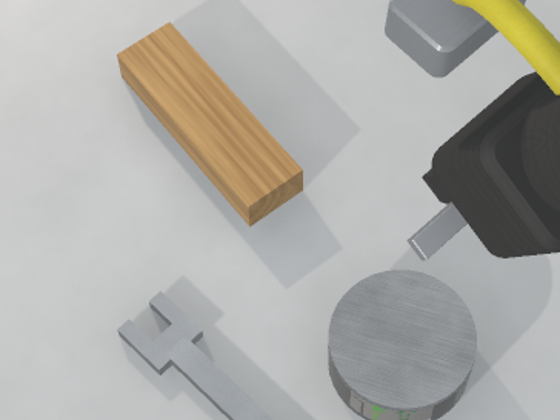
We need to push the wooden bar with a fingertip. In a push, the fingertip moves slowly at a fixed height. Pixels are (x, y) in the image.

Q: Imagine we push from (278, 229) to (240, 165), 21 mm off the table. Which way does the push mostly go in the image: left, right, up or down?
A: up

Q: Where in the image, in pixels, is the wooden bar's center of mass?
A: (208, 121)

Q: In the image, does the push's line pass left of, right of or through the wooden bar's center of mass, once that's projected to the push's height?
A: Through it

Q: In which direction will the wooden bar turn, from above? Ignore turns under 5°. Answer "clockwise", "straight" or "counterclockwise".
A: straight
